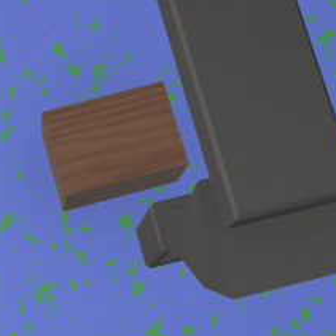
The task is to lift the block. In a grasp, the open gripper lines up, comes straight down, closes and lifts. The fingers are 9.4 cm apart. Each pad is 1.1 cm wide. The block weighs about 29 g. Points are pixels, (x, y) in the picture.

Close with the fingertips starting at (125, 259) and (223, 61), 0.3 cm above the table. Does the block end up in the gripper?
No.
